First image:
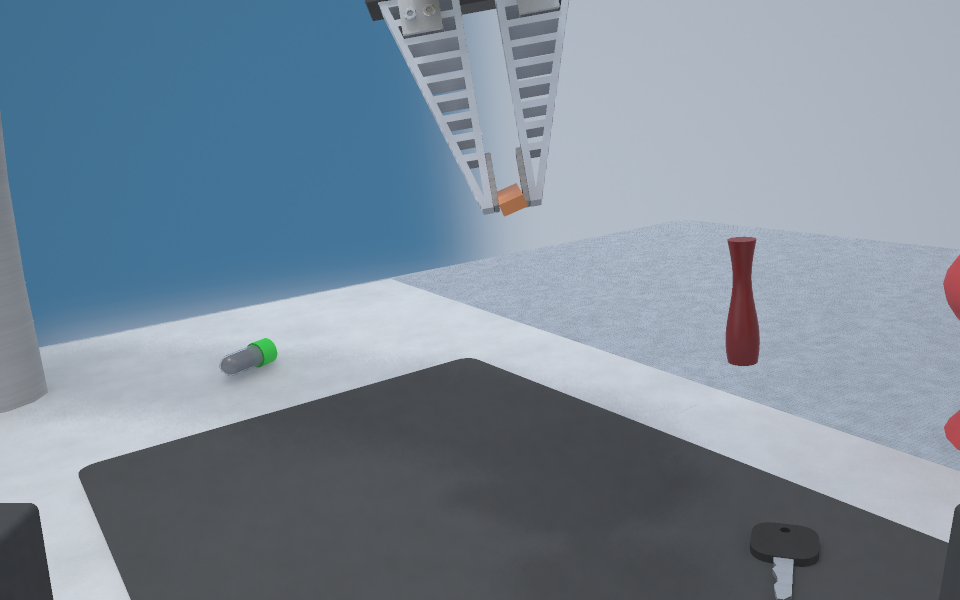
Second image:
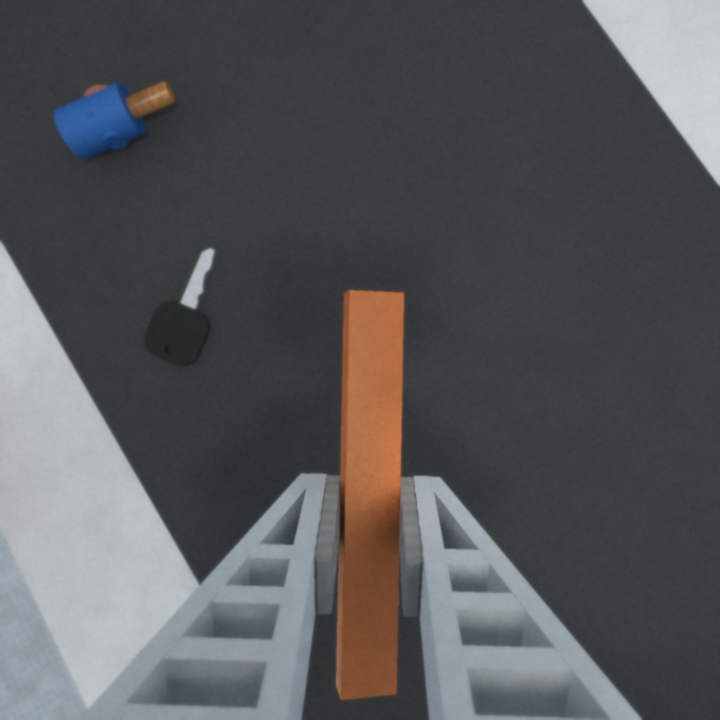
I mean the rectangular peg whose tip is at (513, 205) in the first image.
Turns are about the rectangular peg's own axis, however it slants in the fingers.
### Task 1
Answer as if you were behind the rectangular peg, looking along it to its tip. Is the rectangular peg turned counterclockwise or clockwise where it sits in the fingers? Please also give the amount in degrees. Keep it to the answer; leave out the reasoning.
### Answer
14° clockwise
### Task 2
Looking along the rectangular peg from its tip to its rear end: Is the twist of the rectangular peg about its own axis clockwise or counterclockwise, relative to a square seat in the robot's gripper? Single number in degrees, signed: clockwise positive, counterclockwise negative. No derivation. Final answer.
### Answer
-14
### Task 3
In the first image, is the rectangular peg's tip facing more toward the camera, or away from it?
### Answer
Toward
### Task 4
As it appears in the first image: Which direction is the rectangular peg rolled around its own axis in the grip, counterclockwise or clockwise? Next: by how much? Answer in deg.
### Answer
14° counterclockwise
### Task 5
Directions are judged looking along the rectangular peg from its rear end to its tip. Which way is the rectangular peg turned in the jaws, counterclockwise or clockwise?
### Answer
Clockwise
